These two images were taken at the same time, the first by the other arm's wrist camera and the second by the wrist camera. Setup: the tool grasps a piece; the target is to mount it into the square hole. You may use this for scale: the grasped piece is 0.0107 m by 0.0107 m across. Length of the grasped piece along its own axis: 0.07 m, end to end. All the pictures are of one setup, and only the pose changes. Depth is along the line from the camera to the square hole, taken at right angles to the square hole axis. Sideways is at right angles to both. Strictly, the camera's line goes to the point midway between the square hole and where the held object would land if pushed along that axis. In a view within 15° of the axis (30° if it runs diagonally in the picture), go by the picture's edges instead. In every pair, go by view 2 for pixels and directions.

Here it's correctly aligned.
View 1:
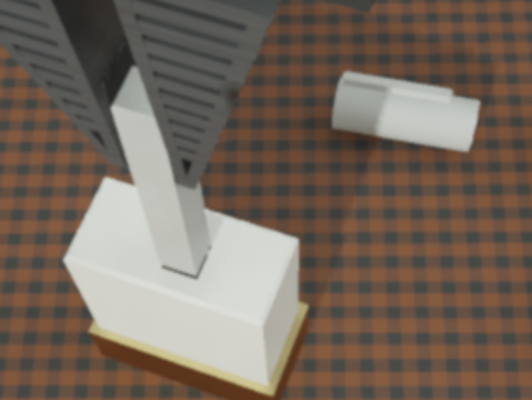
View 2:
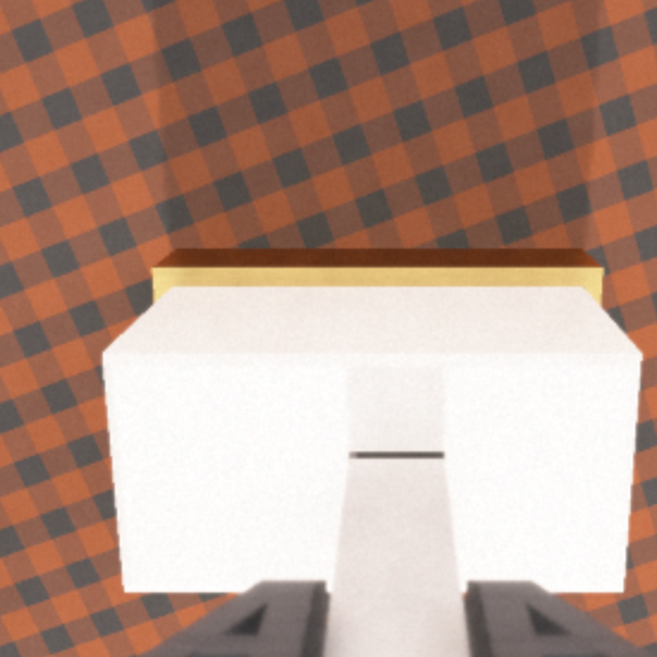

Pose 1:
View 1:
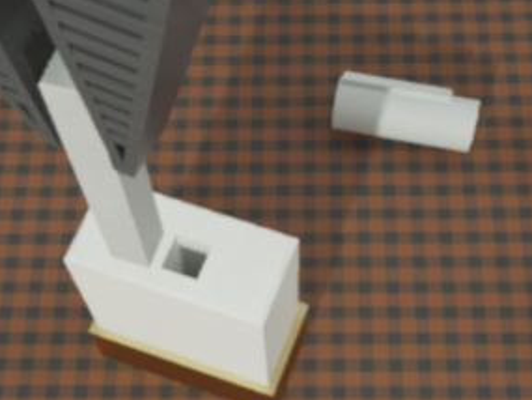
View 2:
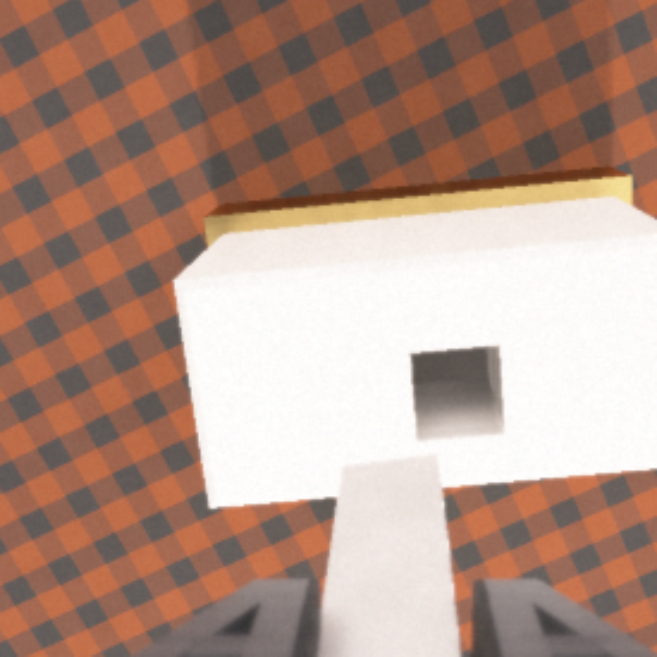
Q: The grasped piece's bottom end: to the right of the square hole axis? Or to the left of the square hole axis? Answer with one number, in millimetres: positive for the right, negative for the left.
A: -7.5

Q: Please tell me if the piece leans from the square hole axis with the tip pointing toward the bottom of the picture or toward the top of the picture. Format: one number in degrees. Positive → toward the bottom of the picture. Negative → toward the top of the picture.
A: 0

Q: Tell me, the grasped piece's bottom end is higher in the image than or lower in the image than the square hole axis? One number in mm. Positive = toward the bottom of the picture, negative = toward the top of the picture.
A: 8.8

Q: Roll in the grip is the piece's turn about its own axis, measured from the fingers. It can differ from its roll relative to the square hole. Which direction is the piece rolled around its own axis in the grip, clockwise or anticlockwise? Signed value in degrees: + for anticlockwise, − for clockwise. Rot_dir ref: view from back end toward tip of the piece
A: 8

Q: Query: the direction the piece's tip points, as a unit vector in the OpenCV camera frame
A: [0.00, -0.41, 0.91]

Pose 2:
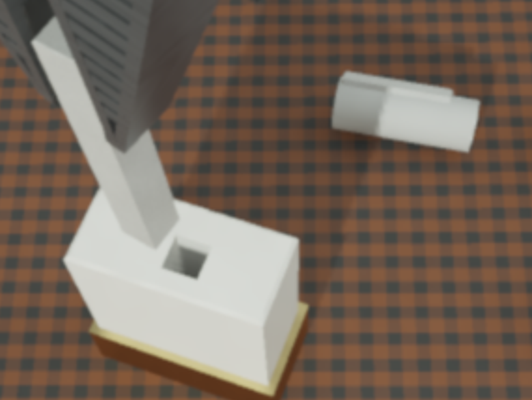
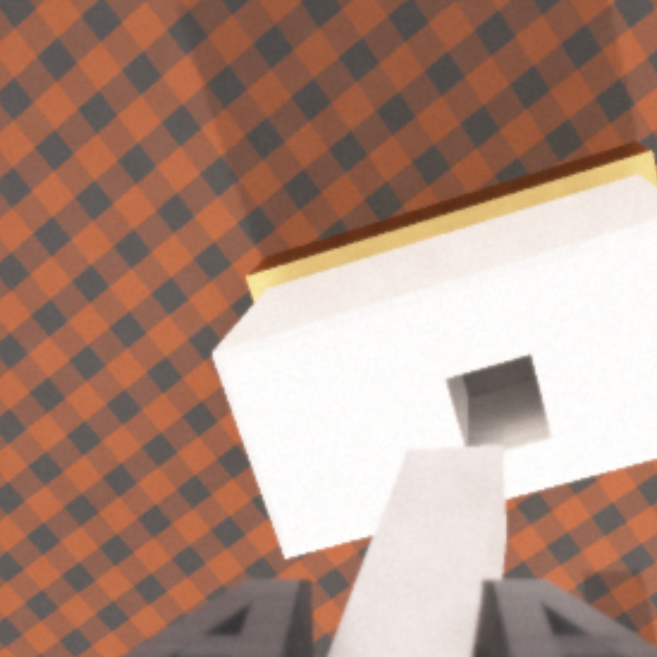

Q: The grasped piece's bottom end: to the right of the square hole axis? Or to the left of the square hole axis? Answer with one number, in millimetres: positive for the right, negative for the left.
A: -4.9

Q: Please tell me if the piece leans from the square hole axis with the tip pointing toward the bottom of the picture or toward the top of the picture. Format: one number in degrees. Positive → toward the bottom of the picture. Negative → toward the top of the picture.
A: -1

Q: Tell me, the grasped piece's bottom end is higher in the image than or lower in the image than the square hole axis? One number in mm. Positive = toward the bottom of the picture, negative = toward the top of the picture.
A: 4.8

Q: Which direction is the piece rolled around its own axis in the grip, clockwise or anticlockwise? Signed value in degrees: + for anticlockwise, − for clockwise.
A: 4

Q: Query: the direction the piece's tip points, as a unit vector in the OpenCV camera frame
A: [0.12, -0.44, 0.89]

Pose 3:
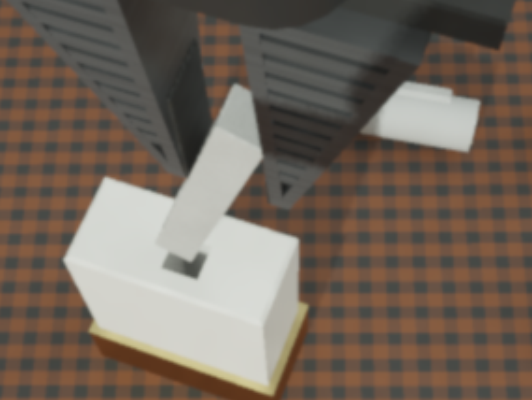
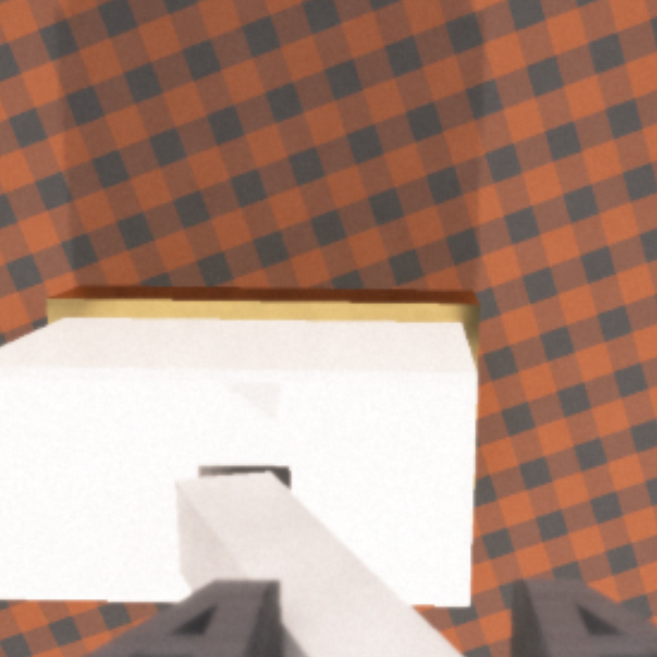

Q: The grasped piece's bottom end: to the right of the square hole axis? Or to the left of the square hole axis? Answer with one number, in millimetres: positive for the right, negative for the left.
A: -1.6

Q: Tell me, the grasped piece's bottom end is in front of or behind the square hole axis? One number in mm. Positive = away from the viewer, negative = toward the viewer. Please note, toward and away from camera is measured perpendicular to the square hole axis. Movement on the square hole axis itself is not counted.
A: -0.5

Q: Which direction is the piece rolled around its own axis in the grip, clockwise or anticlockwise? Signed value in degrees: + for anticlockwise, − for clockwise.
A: -1

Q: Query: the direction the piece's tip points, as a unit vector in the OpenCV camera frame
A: [-0.34, -0.36, 0.87]

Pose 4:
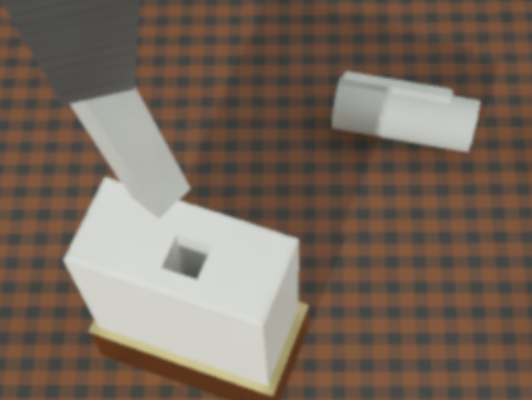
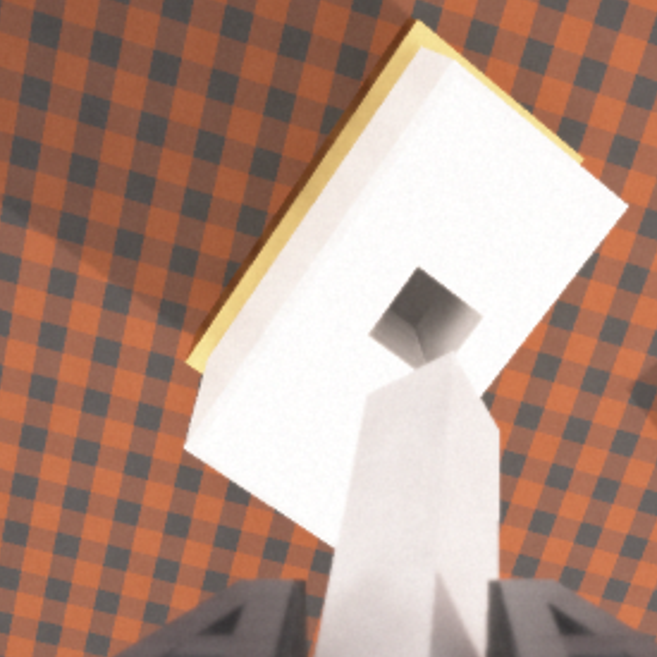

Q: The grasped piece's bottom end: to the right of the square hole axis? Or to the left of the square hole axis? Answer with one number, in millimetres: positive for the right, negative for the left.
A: -1.8

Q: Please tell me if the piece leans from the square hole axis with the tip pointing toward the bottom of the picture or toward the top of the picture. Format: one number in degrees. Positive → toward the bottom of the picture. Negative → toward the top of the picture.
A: -11

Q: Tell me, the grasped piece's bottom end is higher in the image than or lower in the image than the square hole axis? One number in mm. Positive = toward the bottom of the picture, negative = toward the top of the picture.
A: 2.2

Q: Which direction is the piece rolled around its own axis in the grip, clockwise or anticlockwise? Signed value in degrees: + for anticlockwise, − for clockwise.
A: 30

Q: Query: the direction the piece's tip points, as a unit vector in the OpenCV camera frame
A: [0.07, -0.61, 0.79]
